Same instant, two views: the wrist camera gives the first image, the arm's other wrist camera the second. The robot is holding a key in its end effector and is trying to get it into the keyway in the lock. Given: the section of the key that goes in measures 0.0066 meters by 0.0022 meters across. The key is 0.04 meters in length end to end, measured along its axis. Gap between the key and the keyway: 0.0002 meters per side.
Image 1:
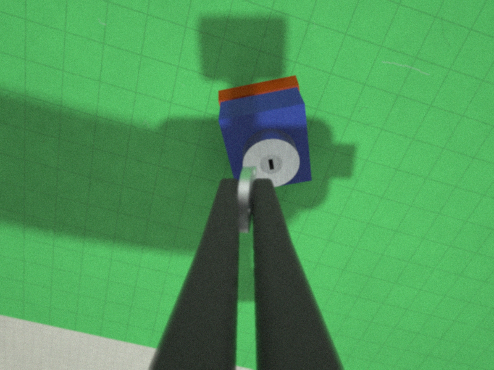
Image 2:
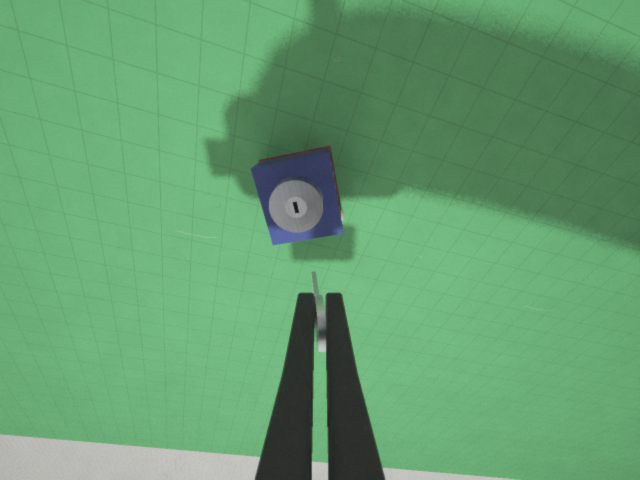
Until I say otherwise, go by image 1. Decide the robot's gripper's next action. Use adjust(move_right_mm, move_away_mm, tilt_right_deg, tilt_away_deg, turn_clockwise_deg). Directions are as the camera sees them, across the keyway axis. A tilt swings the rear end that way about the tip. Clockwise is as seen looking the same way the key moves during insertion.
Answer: adjust(8.3, 22.8, 6, 13, -11)
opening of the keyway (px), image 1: (271, 164)
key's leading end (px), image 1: (254, 168)
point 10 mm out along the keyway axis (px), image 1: (272, 174)
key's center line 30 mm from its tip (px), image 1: (246, 199)
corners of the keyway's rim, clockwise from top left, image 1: (268, 159), (272, 158), (274, 169), (269, 169)
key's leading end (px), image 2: (313, 273)
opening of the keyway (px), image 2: (295, 207)
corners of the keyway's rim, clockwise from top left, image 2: (292, 202), (296, 201), (299, 212), (295, 213)
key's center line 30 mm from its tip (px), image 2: (319, 323)
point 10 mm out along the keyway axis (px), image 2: (294, 213)
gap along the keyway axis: 37.5 mm
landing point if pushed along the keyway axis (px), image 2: (315, 241)
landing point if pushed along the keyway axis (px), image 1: (251, 129)
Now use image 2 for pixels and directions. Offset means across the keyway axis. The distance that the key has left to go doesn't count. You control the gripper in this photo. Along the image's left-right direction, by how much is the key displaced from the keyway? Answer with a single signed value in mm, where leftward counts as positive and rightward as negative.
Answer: -15.1 mm
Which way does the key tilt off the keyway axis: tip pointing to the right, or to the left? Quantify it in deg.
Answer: left, 10°
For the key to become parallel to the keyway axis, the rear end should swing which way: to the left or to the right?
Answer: left
